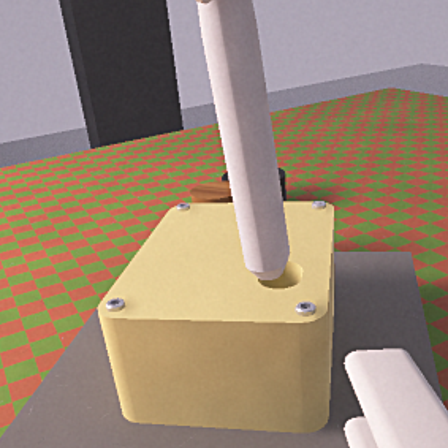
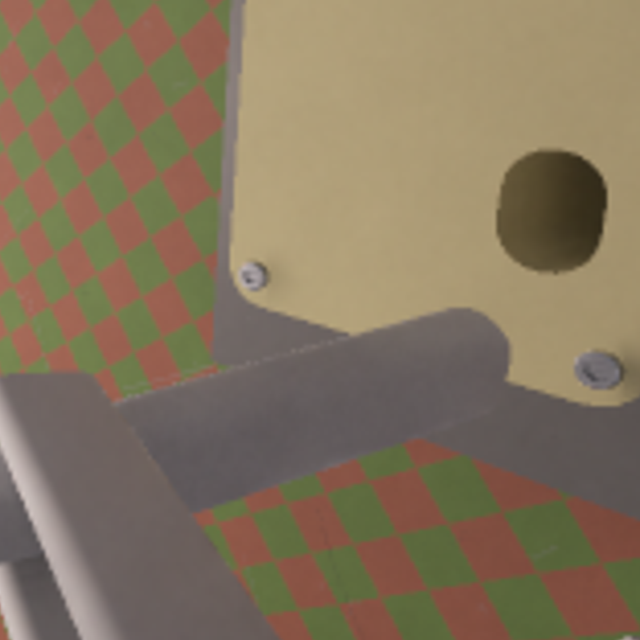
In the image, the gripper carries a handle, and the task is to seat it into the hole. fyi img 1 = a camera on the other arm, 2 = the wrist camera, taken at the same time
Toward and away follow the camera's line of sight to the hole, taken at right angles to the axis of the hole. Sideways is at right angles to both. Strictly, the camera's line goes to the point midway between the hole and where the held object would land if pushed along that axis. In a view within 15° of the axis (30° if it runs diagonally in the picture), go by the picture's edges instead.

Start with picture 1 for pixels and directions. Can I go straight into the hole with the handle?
No. Swing the handle's tail end 5 degrees right, pivoting on its leading end. Shift the handle 2.7 mm right and 17.6 mm farther from the camera. Then slide it straight in.
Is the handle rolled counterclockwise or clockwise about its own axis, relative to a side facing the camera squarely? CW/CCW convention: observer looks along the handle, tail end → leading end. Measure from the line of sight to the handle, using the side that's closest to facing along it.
clockwise
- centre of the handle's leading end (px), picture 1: [270, 271]
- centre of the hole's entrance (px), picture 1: [280, 274]
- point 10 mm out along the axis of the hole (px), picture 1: [278, 243]
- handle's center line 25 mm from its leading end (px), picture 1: [254, 177]
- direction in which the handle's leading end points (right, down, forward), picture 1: [0.17, 0.87, 0.46]
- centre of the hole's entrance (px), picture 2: [549, 212]
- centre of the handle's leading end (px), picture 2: [484, 355]
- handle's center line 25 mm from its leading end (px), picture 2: [349, 397]
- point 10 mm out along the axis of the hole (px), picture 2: [506, 225]
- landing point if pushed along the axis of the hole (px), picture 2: [529, 338]
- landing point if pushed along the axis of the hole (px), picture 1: [272, 307]
